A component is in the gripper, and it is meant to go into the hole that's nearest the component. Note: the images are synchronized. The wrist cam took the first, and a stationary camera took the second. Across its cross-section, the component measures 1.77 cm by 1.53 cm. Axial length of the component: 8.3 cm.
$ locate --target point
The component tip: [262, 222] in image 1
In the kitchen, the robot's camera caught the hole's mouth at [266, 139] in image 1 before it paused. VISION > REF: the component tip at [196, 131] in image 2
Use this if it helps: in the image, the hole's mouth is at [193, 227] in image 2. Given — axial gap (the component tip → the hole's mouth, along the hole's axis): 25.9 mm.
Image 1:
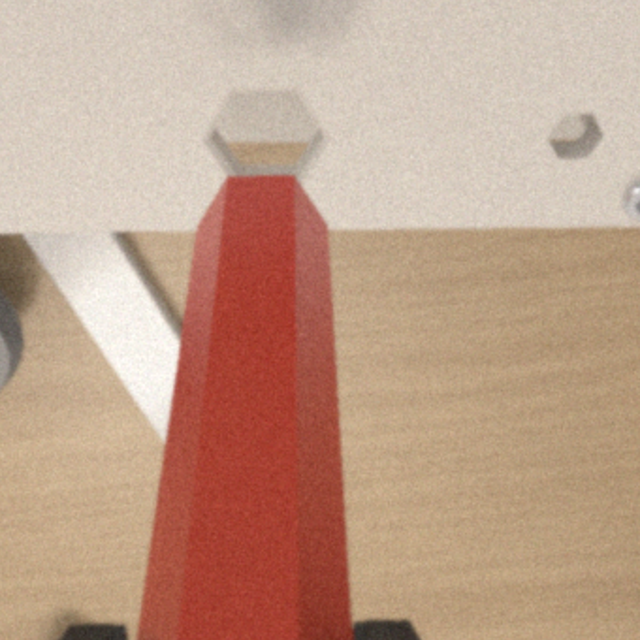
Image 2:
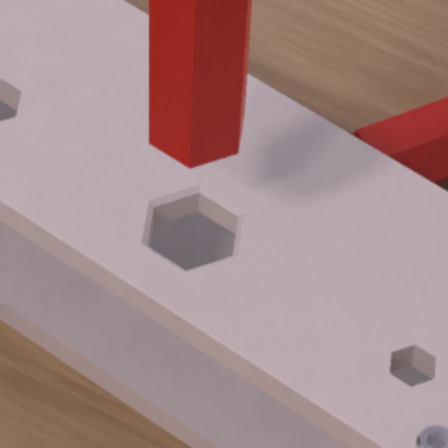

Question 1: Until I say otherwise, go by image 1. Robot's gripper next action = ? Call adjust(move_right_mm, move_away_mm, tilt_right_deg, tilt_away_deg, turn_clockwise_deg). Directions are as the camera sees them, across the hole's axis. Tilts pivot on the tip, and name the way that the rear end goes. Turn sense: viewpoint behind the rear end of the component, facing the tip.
adjust(0.1, 0.0, 0, 0, 0)
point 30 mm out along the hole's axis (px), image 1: [262, 238]
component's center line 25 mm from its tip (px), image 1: [257, 334]
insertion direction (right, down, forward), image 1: [-0.01, -0.51, 0.86]
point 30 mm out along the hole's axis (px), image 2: [197, 115]
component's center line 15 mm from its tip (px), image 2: [198, 69]
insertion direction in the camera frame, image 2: [0.00, 0.49, 0.87]
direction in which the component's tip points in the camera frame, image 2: [0.00, 0.48, 0.88]
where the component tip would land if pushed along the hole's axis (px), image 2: [192, 227]
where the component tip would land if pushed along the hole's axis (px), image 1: [266, 139]
